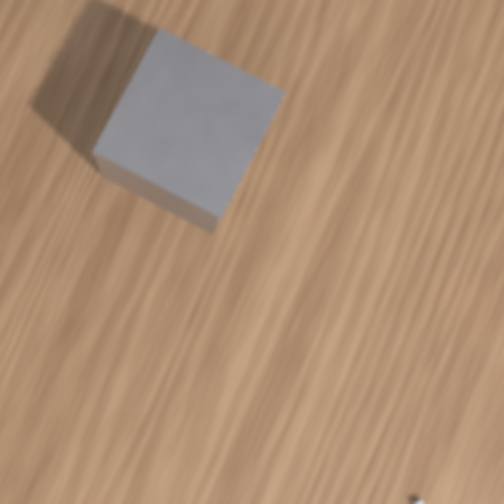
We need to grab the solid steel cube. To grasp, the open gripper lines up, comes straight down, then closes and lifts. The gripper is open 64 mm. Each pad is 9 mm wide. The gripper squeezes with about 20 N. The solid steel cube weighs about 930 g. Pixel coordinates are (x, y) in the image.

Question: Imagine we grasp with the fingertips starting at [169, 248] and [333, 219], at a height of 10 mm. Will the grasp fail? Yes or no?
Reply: Yes
